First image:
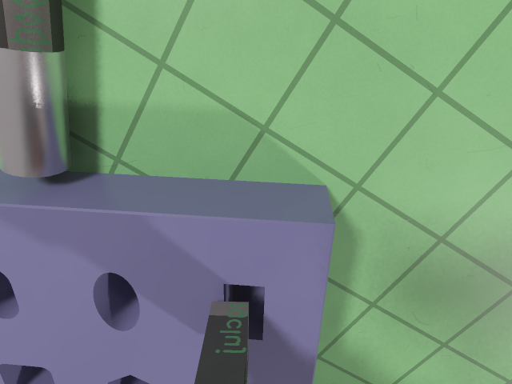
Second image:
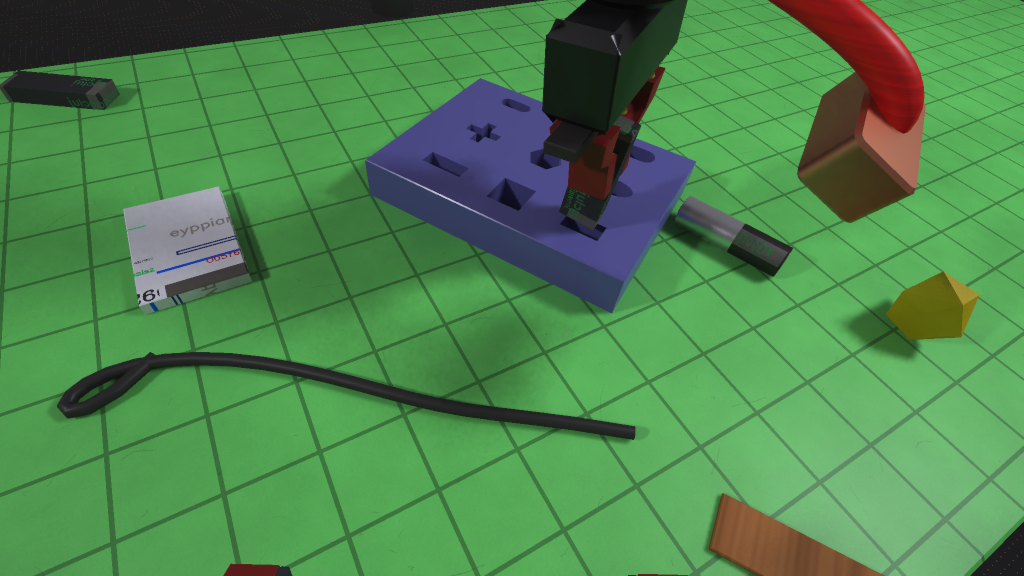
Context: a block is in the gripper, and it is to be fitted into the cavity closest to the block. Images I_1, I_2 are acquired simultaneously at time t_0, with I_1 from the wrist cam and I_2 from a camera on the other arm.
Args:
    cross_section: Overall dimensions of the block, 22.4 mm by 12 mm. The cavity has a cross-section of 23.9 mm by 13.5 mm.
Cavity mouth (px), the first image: (243, 313)
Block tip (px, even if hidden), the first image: (230, 327)
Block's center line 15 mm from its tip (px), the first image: (226, 363)
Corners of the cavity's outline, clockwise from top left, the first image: (223, 283), (264, 286), (262, 340), (224, 337)
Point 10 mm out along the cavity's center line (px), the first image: (240, 336)
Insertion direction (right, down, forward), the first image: [0.08, -0.43, 0.90]
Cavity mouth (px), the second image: (583, 225)
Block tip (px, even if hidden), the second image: (580, 215)
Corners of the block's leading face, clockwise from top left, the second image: (568, 202), (599, 218), (592, 229), (560, 212)
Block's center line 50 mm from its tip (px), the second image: (605, 148)
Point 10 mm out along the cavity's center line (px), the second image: (586, 212)
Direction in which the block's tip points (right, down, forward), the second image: [-0.15, 0.56, 0.82]
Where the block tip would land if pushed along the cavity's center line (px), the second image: (579, 218)
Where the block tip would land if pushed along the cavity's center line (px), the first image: (232, 322)

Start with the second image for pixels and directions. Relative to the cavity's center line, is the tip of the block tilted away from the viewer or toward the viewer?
Away

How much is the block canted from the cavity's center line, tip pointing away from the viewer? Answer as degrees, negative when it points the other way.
5

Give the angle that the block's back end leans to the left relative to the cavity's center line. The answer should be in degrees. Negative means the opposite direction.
-5

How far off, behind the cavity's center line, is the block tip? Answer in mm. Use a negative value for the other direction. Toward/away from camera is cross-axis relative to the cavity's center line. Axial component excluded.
5.1

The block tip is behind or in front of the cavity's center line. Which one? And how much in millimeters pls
Behind, 5.1 mm

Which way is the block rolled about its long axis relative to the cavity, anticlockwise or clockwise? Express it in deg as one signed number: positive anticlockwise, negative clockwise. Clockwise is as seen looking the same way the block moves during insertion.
1

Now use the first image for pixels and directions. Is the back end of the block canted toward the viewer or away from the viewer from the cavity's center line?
Toward
